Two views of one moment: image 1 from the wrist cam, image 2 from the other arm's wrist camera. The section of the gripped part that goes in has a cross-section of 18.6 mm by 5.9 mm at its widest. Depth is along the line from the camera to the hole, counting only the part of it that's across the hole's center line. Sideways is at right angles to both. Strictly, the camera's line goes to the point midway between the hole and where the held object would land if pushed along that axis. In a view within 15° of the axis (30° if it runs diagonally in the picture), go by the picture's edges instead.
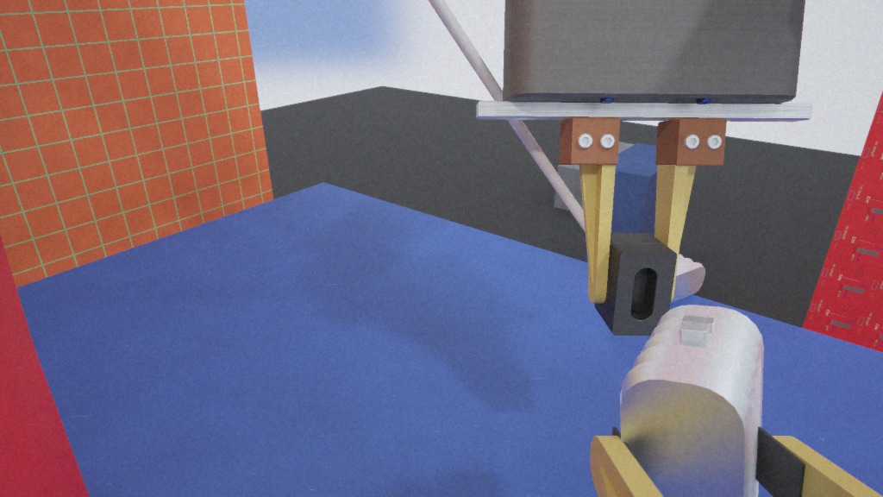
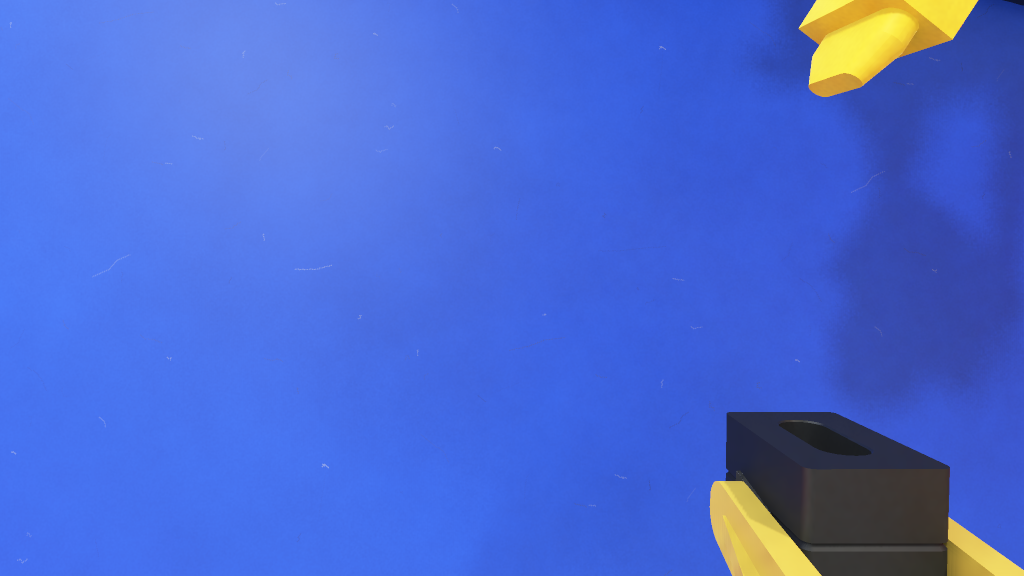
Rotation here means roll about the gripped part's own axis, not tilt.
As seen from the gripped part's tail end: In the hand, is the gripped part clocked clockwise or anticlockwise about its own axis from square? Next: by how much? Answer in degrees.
Anticlockwise, 7°
